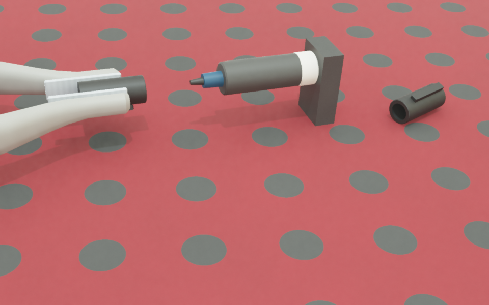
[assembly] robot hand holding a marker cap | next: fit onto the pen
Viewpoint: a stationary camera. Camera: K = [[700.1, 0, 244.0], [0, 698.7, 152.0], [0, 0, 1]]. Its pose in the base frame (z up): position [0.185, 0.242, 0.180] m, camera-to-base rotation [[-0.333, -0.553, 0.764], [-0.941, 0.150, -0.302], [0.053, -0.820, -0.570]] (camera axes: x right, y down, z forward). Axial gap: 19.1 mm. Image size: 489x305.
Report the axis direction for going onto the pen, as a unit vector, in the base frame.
[0.00, -1.00, 0.00]
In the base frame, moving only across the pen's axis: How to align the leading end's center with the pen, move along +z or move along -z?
+z
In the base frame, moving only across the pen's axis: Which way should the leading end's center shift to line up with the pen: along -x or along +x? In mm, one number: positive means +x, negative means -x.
-7.2
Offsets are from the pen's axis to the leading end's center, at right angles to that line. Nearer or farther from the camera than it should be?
farther
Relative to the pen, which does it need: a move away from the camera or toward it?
toward
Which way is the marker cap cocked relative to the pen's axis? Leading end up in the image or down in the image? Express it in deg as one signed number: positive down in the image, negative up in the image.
0
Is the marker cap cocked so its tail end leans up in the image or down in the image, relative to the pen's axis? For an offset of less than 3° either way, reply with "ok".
ok
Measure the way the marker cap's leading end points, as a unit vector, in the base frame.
[-0.01, -1.00, 0.00]
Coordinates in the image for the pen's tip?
[190, 82]
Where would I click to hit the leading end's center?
[144, 88]
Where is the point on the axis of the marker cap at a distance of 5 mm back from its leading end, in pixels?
[132, 90]
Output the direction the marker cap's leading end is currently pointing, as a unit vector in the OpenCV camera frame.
[0.95, -0.14, 0.29]
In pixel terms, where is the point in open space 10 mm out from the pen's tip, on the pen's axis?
[168, 85]
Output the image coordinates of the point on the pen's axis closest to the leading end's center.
[147, 87]
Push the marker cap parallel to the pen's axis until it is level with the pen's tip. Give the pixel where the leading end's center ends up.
[185, 83]
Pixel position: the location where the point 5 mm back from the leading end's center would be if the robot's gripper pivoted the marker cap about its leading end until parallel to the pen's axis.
[132, 90]
